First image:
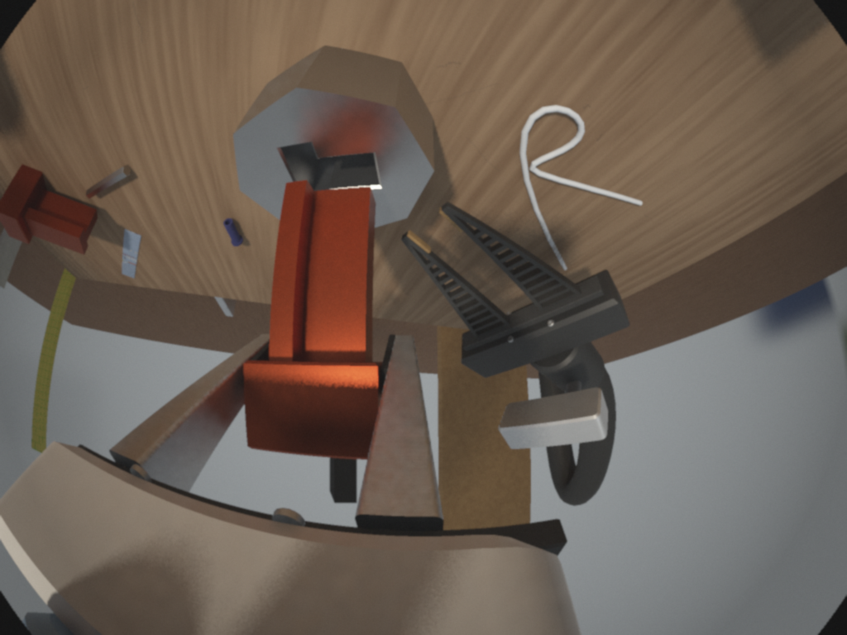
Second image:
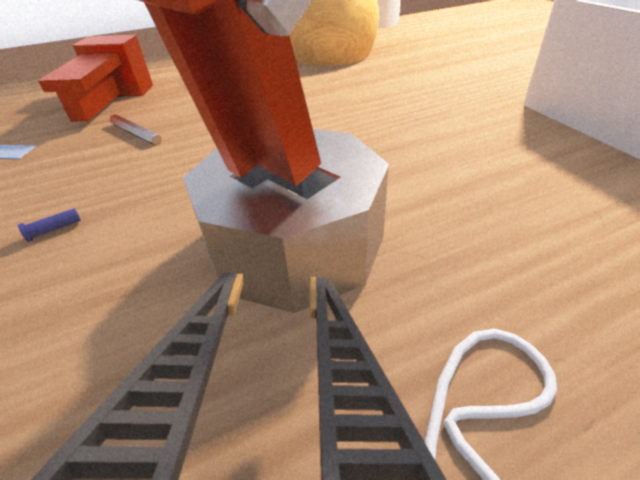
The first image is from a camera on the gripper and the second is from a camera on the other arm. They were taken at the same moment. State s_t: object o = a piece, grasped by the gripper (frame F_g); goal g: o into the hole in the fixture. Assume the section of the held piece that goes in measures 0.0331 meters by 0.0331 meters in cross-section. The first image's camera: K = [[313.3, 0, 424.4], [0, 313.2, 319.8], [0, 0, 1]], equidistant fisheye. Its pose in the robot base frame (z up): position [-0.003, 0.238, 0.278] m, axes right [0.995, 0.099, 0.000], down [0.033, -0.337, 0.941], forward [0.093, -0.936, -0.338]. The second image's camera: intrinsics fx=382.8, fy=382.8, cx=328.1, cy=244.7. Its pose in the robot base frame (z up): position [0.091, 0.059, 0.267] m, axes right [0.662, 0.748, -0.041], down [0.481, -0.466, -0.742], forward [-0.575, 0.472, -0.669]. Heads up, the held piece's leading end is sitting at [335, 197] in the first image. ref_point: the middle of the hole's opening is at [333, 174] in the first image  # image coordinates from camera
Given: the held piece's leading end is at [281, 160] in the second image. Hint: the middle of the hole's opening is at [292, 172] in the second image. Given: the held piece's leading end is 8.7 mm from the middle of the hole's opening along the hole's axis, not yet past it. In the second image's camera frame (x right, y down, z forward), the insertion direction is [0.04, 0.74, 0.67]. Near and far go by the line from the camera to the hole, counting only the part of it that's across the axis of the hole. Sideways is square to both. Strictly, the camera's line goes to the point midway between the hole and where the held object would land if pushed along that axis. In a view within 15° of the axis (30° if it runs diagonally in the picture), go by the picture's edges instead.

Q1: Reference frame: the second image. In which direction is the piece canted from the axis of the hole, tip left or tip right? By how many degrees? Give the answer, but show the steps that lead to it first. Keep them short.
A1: Tip at [281, 160]
50 mm back along its center line: [238, 38]
If it were straight, that would be at [262, 26]
The difference has a component of 25.1 px left
At about 3.1 px/mm, that's 25.1 / 3.1 = 8.1 mm
Its tail end leans asin(8.1 / 50) = 9° that way, so its tip points right
Final answer: Right, 9 deg
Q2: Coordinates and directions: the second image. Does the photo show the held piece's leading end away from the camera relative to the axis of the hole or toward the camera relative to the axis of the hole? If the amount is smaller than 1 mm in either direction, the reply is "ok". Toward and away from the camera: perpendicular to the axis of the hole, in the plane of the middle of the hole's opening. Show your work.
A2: The second image: tip at [281, 160], hole at [292, 172]
The first image: tip at [335, 197], hole at [333, 174]
Let g be the gap along the axis, d the offset away from the second image's camera, and s the offset to the right in the second image
s ≈ -4.0 mm
In the second image it looks 5.1 mm out along the axis: 0.86 g + 0.51 d + 0.01 s = 5.1
In the first image it looks 3.2 mm across the axis (right is positive): -0.96 d + 0.27 s = 3.2
Solving: g = 8.6 mm, d = -4.5 mm
Final answer: Toward
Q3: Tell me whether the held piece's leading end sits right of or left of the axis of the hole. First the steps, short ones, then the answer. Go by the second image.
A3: Tip at [281, 160], hole at [292, 172]
Gap along the axis ≈ 8.7 mm
Pushed straight in, it lands at [283, 178]
Its miss has a component of 9.0 px left
Scale that way ≈ 2.28 px/mm
Offset = 9.0 / 2.28 = 3.9 mm
Final answer: Left
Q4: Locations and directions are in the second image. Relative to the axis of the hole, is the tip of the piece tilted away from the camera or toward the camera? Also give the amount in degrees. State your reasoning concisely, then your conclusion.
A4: If it were straight, the piece would be seen about 61° from end-on
It's seen about 53° from end-on
Its tail end leans 61 - 53 = 8° toward the camera, so its tip points away from the camera
Final answer: Away, 8 deg
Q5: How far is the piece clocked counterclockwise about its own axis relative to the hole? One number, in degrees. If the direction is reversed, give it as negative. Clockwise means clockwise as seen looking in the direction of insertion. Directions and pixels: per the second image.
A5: -1
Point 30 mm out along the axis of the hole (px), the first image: [321, 229]
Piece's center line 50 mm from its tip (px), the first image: [327, 313]
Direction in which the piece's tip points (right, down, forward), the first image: [-0.01, -0.99, 0.12]
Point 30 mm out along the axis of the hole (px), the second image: [284, 105]
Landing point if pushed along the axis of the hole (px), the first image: [338, 183]
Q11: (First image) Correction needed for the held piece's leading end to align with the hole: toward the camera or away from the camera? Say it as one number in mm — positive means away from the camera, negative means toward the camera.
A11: -5.1
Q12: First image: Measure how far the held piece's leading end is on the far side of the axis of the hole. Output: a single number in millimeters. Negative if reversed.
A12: 5.1
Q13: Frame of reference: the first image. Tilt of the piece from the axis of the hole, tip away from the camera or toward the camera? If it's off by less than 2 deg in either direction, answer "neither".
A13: Toward
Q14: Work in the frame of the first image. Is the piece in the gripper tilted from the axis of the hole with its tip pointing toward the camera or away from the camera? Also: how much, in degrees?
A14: Toward, 11 deg
